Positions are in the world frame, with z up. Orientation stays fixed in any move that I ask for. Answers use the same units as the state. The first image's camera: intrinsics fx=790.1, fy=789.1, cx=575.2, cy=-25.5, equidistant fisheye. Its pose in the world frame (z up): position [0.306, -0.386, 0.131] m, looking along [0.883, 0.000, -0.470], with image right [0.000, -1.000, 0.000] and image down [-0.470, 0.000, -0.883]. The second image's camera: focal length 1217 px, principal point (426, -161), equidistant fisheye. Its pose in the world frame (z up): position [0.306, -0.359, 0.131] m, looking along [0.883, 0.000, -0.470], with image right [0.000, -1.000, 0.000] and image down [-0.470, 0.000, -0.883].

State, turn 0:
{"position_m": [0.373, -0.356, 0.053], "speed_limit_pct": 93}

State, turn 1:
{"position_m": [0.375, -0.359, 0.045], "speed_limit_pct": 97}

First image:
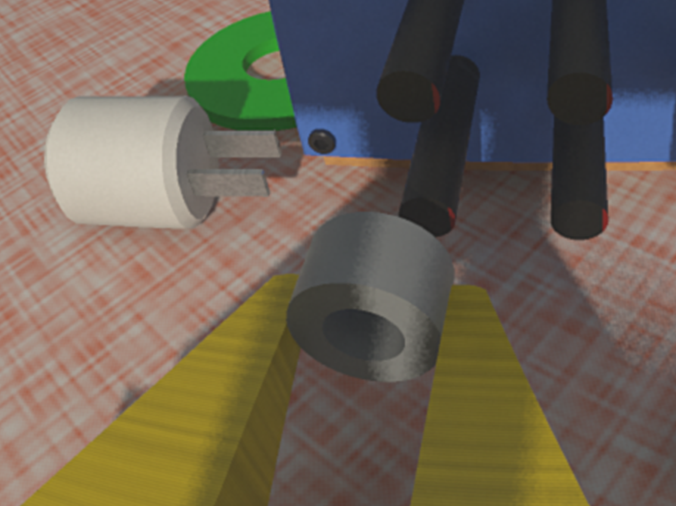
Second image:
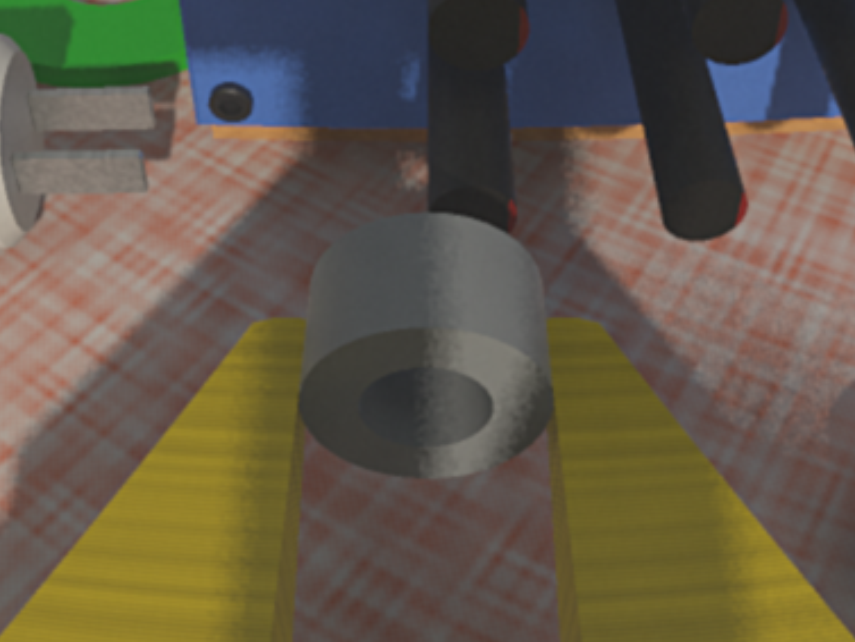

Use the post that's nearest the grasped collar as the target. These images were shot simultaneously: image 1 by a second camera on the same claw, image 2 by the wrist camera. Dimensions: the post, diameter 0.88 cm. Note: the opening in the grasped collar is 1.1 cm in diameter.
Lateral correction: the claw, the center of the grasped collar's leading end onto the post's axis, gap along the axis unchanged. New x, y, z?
[0.375, -0.363, 0.043]

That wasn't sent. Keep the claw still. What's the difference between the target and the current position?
[0.000, 0.000, 0.000]

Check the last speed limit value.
97%
